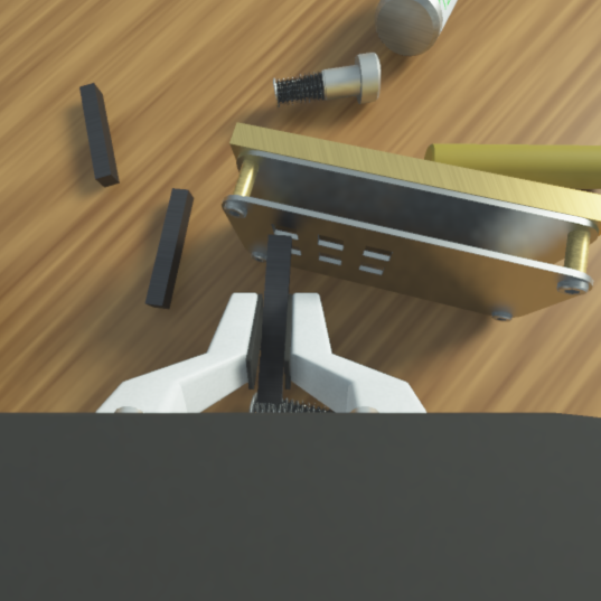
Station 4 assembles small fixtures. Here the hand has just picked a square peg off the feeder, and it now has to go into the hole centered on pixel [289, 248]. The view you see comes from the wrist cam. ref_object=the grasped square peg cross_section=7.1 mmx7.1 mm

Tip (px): (280, 237)
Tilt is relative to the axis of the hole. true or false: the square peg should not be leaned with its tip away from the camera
false
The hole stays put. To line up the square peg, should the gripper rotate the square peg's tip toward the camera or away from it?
Rotate the tip 5° away from the camera.
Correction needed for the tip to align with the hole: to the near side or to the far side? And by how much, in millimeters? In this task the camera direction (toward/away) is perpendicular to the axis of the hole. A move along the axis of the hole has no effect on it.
Far side, 14.4 mm
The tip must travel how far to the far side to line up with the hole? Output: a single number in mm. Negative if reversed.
14.4
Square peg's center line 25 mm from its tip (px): (275, 317)
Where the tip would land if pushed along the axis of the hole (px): (282, 231)
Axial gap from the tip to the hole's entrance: 2.3 mm
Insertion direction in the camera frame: [0.27, -0.94, 0.21]
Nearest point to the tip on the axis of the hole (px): (287, 254)
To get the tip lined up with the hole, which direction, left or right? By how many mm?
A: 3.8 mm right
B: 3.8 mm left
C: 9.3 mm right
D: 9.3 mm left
A
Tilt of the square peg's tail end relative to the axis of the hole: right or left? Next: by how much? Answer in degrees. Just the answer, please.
Right, 13°
